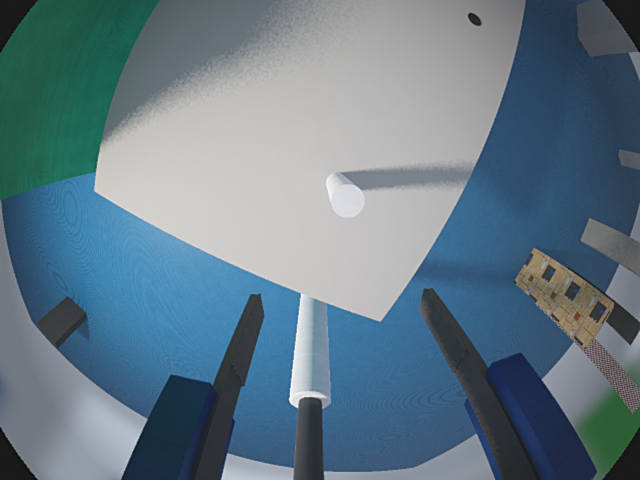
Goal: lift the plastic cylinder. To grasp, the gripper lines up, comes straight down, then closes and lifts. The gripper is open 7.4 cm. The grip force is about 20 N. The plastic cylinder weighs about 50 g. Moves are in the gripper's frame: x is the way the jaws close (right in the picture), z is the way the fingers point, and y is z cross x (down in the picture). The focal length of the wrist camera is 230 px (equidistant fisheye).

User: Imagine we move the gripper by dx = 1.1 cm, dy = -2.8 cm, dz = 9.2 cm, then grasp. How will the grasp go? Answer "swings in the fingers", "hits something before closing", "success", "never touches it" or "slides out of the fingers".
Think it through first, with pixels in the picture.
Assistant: Open fingertips: (299, 202) and (393, 201)
Their height above the table: 10.6 cm
Way in: clear.
The fingers overlap it by 1.0 cm from their tips.
Width at the pads: 2.4 cm
Once gripped, the pads press on it head-on.
Weight: about 50 g
Center of mass: (340, 189), 0.2 cm horizontally from the middle of where it's gripped
The pads can hold that.
Answer: success

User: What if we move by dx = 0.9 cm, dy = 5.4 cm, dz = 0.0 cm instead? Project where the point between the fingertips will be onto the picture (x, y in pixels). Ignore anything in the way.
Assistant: (355, 374)

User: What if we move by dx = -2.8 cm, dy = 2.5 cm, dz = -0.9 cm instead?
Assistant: (286, 355)
